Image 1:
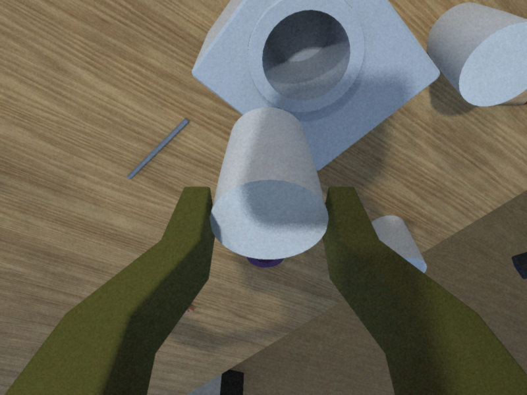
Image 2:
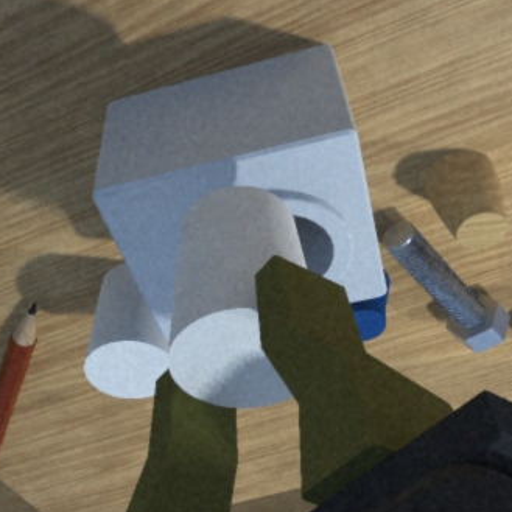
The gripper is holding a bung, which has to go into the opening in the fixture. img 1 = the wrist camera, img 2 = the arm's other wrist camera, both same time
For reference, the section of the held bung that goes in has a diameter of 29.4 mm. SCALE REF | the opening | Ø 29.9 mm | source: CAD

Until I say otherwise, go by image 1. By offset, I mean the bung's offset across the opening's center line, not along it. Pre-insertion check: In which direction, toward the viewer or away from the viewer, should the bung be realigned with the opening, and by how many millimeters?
Toward the viewer, 21 mm
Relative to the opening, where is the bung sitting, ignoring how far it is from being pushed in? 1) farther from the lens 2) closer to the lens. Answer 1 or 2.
1
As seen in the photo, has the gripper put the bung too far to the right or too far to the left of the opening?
It has put it too far to the left.
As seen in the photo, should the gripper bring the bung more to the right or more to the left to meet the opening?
It should bring it more to the right.
